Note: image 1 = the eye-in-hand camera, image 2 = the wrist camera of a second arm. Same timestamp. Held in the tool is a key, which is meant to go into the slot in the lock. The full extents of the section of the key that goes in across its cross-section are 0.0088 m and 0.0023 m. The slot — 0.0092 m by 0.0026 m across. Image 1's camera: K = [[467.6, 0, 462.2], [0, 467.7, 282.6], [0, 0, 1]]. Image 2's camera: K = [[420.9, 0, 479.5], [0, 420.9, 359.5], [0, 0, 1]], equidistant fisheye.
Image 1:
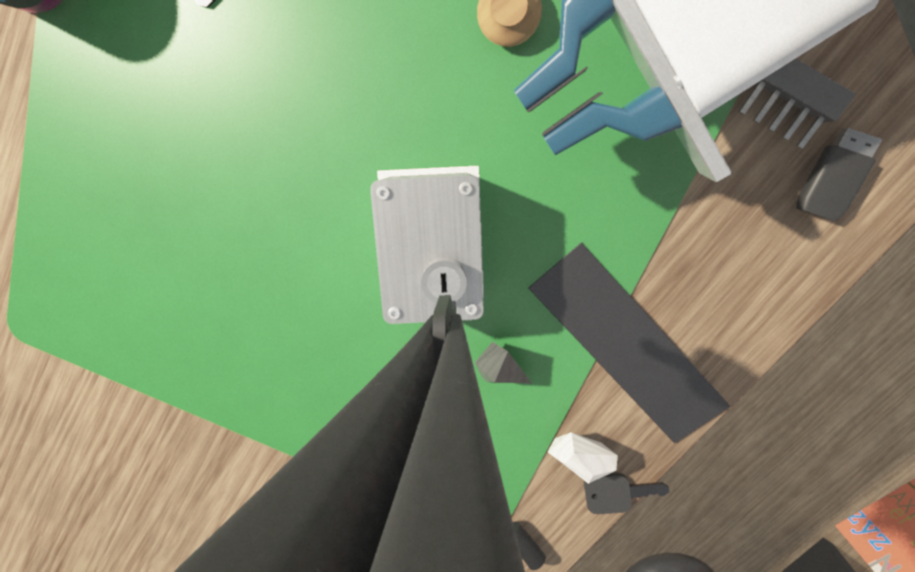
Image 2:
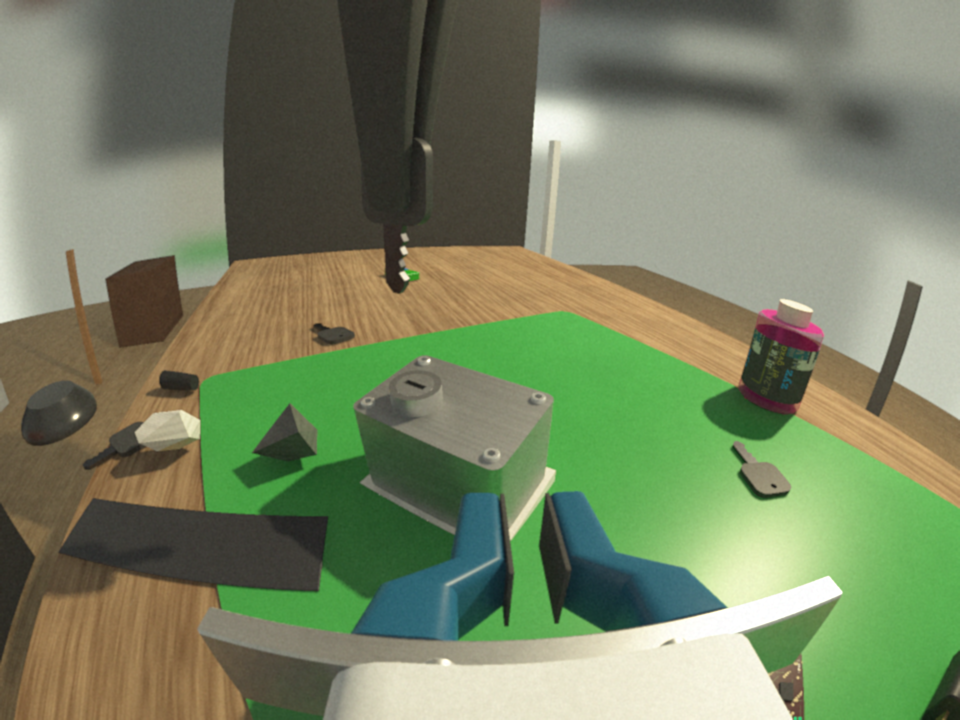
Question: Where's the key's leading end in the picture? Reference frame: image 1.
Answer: [453, 307]
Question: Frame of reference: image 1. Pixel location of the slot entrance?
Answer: [443, 282]
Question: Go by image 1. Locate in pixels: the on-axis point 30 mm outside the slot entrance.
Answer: [442, 303]
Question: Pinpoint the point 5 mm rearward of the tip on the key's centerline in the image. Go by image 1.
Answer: [452, 312]
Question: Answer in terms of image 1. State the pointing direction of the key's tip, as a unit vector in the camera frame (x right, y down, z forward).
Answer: [0.05, -0.26, 0.97]
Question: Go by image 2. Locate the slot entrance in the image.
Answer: [415, 384]
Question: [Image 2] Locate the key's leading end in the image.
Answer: [398, 292]
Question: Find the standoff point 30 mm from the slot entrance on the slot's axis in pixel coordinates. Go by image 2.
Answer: [406, 312]
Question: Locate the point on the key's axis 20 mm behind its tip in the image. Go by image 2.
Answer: [396, 232]
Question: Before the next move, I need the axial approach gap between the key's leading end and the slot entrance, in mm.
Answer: 39 mm
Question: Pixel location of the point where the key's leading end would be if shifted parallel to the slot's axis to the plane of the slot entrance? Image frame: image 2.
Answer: [410, 390]
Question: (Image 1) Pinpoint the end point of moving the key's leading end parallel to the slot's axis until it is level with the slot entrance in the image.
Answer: [452, 280]
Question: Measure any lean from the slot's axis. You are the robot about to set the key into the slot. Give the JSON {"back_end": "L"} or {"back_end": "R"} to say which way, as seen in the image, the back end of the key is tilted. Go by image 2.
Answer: {"back_end": "R"}
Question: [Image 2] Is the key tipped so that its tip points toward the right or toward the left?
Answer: Its tip points toward the left.
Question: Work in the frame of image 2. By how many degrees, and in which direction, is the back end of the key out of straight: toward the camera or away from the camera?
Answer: 3°, away from the camera
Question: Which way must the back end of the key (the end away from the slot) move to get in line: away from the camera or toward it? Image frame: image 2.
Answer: Toward it
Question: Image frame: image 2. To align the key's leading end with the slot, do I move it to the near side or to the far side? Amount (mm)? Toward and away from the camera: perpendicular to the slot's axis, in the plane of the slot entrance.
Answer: Far side, 4 mm
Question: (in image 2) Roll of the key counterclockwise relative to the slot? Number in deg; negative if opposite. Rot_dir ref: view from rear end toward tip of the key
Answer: 0
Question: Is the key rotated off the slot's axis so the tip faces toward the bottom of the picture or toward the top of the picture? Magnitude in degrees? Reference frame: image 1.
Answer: 0 degrees
